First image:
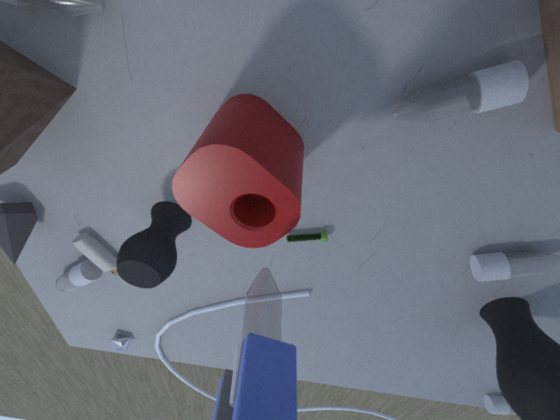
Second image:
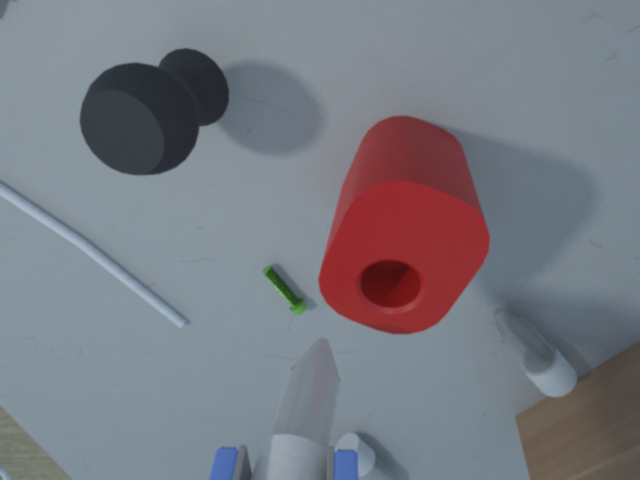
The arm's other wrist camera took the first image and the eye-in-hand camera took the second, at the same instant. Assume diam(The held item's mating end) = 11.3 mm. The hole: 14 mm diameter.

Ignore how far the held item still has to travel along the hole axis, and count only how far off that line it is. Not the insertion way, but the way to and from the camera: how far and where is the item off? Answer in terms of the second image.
12 mm too far from the camera

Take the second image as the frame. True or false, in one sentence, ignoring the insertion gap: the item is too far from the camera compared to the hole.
True, it is too far from the camera.

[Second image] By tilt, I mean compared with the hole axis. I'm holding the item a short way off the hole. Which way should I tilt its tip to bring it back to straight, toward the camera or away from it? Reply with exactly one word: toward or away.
away

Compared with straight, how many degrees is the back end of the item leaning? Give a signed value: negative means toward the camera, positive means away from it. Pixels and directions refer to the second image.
+5.7°

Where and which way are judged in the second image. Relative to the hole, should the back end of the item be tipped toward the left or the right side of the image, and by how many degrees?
Toward the right side, 2.0 degrees

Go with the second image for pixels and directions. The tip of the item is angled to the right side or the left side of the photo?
It is angled to the right side.

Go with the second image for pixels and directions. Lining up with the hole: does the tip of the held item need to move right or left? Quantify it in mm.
14 mm right

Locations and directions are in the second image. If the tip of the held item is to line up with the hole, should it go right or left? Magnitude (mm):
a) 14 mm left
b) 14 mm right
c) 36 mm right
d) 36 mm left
b
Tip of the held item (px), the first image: [265, 269]
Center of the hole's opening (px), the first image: [253, 213]
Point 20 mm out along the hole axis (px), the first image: [242, 259]
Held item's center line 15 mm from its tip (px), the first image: [262, 311]
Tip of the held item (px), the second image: [323, 341]
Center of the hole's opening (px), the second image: [390, 287]
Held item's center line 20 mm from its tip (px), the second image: [304, 421]
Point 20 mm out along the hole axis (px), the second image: [387, 352]
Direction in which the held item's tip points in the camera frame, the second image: [0.19, -0.61, 0.77]
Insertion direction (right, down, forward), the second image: [0.15, -0.54, 0.83]
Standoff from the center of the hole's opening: 8 mm
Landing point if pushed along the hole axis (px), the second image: [328, 317]
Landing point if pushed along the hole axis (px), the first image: [268, 251]

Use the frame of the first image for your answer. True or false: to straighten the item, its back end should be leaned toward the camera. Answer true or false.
true
